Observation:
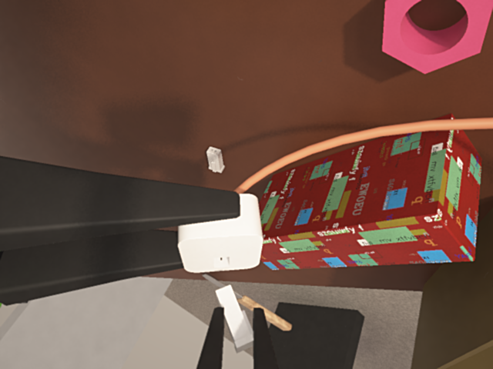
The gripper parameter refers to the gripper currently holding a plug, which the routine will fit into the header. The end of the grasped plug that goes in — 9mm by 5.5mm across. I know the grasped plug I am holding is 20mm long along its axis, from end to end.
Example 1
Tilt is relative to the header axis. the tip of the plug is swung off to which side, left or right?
left
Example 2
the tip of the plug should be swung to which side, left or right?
right
